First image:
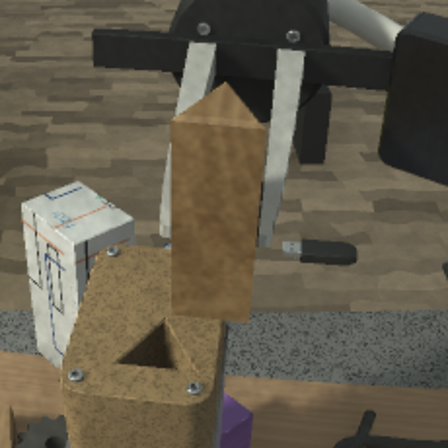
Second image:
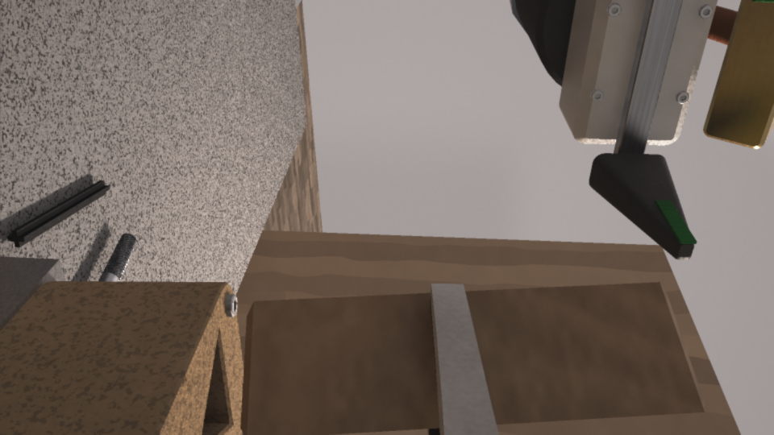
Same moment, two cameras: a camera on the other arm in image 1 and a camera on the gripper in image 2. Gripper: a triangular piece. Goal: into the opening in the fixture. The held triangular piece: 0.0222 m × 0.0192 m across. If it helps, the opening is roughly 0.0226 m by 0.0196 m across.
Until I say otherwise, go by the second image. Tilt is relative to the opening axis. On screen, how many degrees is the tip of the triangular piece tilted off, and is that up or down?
4°, down

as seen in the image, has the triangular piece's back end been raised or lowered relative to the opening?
it's been raised.

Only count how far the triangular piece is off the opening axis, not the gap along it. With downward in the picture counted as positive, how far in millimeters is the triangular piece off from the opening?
-3.4 mm

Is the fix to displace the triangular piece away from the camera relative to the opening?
Yes

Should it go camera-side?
No.

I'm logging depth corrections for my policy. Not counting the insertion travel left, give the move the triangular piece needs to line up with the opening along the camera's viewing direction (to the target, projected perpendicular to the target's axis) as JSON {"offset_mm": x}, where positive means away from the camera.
{"offset_mm": 18.0}

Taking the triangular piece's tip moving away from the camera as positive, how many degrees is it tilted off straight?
-4°

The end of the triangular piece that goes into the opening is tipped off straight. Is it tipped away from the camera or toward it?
toward
